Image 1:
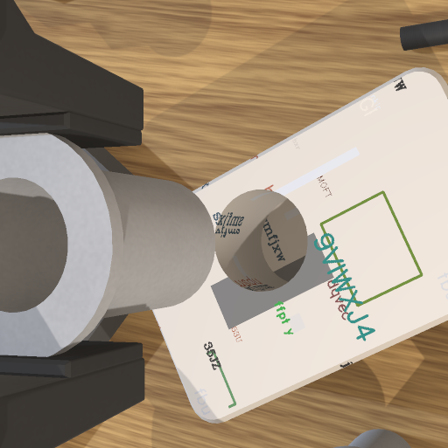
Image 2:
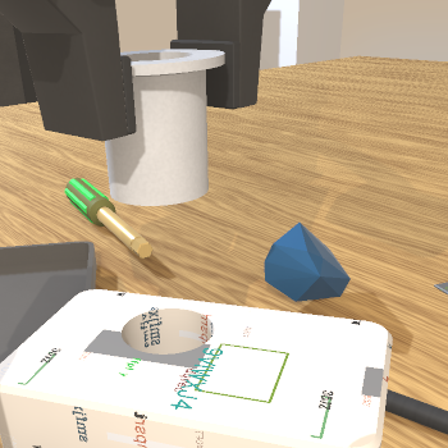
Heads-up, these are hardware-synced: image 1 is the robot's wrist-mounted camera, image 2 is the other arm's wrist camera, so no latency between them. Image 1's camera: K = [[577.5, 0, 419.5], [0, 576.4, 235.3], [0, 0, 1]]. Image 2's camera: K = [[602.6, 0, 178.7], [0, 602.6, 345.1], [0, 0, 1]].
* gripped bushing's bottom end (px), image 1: (158, 243)
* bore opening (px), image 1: (260, 240)
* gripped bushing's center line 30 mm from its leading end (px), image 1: (12, 245)
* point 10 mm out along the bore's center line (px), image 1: (239, 240)
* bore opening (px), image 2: (167, 329)
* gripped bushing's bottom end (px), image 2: (159, 190)
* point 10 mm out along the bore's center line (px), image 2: (165, 298)
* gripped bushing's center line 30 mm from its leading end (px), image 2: (150, 56)
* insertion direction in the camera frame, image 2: [0.04, 0.86, 0.51]
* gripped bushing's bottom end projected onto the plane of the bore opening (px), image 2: (168, 331)
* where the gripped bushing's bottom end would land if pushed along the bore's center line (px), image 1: (262, 242)
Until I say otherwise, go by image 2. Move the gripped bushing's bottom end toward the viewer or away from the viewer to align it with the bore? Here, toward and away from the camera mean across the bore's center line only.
away
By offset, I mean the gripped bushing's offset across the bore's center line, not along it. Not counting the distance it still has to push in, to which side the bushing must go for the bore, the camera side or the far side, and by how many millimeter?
To the far side, 1 mm.
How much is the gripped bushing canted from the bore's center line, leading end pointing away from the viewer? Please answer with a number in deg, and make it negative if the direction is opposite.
-0.1
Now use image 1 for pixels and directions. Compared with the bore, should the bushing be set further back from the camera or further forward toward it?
Further back
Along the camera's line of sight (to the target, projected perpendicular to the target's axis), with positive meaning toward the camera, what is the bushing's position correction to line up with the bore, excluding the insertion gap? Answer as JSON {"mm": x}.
{"mm": -1}
